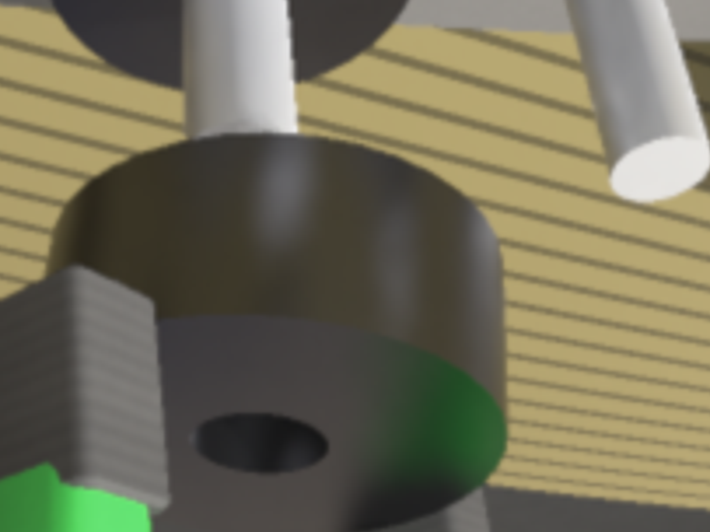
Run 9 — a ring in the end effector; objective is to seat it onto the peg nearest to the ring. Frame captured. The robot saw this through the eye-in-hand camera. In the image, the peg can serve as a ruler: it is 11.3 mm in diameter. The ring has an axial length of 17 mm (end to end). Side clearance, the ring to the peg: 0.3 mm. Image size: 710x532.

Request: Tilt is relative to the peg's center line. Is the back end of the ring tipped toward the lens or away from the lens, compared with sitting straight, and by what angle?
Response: Toward the lens, 2.6°
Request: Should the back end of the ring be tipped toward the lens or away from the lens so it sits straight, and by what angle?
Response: Away from the lens, 2.6°
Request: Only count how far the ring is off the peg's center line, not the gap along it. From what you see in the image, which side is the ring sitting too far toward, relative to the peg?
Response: The right
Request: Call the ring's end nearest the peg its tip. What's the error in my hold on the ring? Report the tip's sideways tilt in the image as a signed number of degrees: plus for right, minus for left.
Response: 5.8°
